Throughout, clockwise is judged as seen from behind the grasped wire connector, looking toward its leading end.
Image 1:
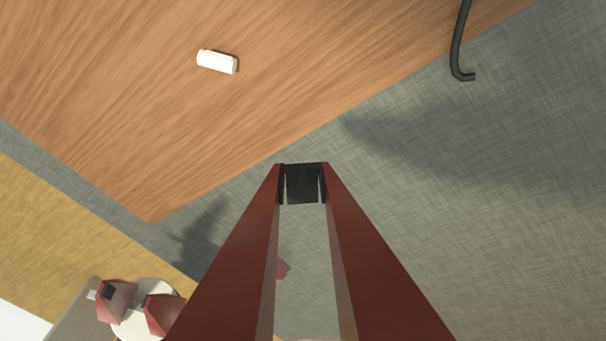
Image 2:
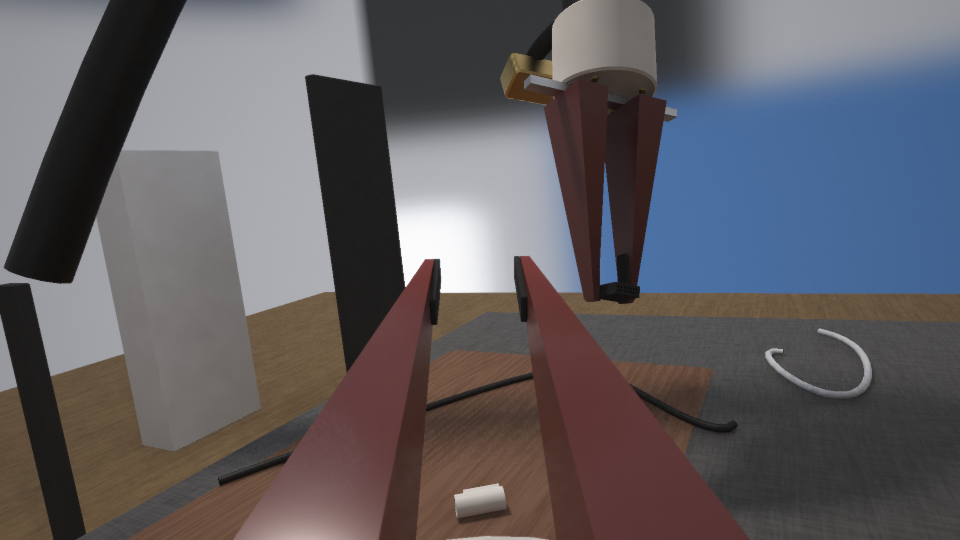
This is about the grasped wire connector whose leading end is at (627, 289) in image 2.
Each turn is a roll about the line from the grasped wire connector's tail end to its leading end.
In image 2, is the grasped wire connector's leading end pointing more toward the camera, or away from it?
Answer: Toward

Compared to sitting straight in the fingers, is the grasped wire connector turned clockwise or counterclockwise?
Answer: Counterclockwise

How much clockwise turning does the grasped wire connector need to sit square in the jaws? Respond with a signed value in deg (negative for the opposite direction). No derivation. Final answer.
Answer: 4.7
